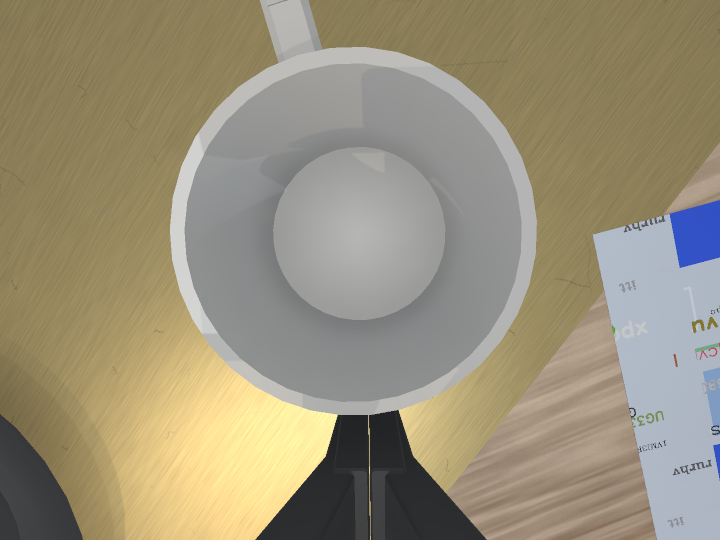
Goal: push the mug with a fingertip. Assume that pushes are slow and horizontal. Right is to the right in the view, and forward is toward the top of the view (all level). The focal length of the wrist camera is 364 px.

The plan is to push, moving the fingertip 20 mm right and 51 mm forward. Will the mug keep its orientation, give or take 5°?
No
